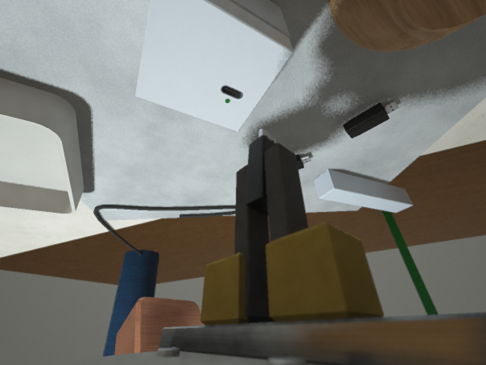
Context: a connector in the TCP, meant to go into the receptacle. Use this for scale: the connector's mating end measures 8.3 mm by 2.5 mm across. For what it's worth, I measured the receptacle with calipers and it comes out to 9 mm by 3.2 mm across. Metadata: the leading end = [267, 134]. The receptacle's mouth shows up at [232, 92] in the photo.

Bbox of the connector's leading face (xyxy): [258, 128, 275, 141]
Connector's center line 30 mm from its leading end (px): [266, 199]
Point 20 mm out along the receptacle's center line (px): [234, 127]
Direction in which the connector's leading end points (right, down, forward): [0.07, -0.81, 0.59]
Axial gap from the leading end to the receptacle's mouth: 17 mm
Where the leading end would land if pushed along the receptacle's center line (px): [262, 105]
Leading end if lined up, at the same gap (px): [234, 122]
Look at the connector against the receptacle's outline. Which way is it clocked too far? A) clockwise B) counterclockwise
A
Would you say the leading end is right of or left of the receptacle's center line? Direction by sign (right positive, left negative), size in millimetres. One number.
12
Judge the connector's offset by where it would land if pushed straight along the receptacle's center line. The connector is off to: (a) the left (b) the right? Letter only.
b
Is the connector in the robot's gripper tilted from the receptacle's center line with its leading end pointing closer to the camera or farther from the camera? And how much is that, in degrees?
Farther, 5 degrees
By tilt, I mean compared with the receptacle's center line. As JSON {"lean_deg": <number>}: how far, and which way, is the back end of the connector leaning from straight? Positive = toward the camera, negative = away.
{"lean_deg": 5}
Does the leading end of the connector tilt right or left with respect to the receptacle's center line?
Right
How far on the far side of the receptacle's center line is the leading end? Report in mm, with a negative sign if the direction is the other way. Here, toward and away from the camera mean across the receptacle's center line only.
9
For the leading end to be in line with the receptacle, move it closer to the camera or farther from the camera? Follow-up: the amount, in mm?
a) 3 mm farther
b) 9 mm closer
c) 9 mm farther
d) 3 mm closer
b
